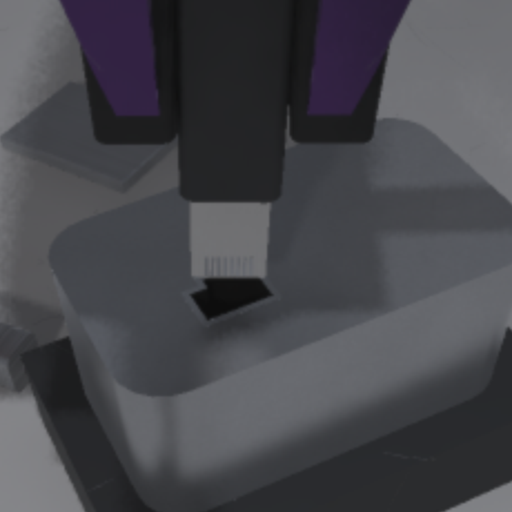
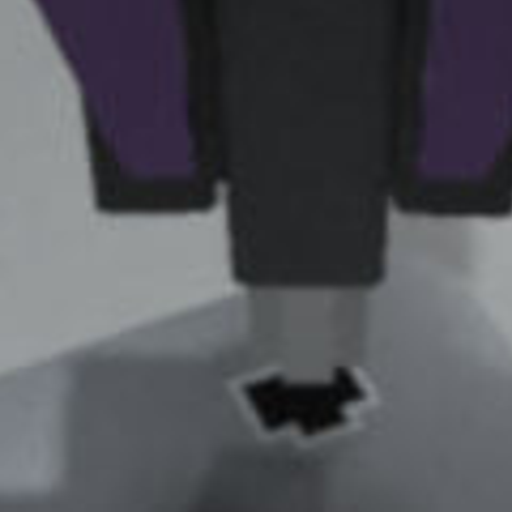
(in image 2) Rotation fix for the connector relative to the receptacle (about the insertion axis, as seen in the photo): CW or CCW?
CCW
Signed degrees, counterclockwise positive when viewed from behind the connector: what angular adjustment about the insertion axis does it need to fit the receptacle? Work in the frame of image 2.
+27
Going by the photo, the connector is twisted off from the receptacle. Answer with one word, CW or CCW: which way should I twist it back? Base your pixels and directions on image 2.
CCW
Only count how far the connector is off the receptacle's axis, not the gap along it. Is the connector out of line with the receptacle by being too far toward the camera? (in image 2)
No
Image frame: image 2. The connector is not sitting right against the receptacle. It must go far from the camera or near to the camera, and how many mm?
Near to the camera, by 1.0 mm.
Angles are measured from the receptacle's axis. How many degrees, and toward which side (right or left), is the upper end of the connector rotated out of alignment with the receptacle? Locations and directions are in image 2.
3° to the left
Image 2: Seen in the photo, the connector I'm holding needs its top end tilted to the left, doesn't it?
No
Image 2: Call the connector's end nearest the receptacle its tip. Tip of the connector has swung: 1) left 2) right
2
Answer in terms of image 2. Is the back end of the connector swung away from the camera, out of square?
No
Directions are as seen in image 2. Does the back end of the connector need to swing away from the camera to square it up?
Yes
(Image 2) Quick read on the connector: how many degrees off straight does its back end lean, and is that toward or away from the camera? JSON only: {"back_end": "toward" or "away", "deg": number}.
{"back_end": "toward", "deg": 2}
